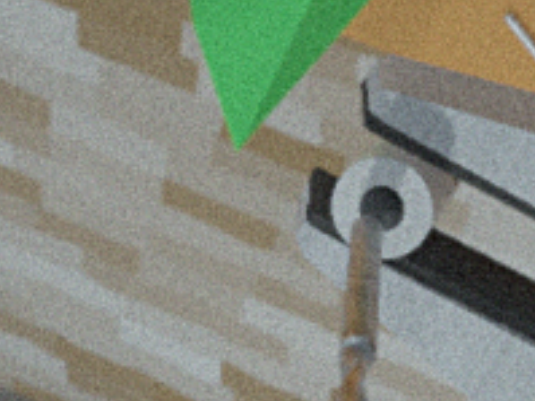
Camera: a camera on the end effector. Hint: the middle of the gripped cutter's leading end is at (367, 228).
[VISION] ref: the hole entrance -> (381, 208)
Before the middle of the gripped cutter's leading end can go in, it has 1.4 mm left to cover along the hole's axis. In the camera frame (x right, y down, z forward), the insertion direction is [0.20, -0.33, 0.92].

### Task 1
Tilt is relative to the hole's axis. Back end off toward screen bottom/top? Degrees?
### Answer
Toward screen bottom, 11°

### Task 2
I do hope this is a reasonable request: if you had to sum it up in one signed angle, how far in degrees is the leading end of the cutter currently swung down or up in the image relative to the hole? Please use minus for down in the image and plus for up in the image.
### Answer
+11°

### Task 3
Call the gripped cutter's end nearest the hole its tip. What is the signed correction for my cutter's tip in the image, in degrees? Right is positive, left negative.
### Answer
10°

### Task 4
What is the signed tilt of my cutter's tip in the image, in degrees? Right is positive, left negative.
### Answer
-10°

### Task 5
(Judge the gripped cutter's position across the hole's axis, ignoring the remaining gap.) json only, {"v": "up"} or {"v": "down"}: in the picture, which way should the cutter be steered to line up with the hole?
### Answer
{"v": "up"}

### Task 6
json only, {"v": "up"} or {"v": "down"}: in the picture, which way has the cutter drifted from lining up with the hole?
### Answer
{"v": "down"}
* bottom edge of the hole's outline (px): (381, 231)
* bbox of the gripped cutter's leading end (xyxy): [351, 214, 382, 243]
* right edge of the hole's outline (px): (405, 209)
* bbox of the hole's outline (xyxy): [358, 185, 405, 231]
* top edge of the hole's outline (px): (381, 185)
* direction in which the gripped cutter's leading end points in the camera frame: [0.03, -0.51, 0.86]
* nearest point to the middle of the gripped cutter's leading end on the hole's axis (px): (379, 211)
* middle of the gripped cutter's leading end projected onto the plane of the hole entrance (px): (369, 225)
